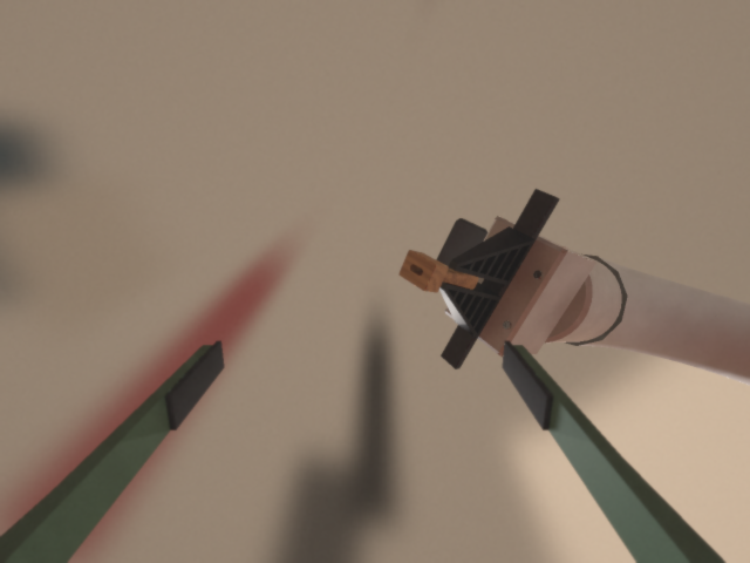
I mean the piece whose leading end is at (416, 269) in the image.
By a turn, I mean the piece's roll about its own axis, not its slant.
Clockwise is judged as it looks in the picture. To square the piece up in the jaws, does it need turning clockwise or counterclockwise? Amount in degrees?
clockwise, 5 degrees
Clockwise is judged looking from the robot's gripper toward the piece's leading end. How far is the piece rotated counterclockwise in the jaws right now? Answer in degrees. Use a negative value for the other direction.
-5
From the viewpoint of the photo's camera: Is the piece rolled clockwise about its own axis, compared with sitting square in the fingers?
no
